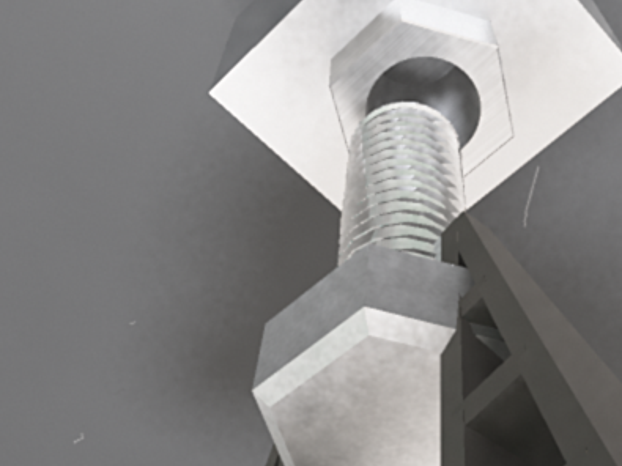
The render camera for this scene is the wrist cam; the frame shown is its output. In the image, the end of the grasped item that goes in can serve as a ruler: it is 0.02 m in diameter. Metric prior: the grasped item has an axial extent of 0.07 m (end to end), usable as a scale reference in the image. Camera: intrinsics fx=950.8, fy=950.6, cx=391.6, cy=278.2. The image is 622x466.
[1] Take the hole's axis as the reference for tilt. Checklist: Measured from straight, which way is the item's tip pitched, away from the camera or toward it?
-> The tip is pitched 2° toward the camera.
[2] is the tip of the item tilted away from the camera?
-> no
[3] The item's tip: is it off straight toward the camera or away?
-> Toward, by 2°.
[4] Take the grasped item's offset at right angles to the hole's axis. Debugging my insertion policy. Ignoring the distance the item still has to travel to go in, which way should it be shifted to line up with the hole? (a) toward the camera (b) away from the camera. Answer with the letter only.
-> a
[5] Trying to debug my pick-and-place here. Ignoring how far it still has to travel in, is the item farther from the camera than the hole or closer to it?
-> Farther
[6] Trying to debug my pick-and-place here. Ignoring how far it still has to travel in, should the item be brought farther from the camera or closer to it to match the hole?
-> Closer
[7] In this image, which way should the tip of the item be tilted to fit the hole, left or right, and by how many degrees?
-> Left, 2 degrees
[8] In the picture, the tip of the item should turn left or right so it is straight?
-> left
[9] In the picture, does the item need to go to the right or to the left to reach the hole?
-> It needs to go to the right.
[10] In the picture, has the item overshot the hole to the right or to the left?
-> It has overshot to the left.
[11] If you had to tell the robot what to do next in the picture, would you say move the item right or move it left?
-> I'd say move it right.
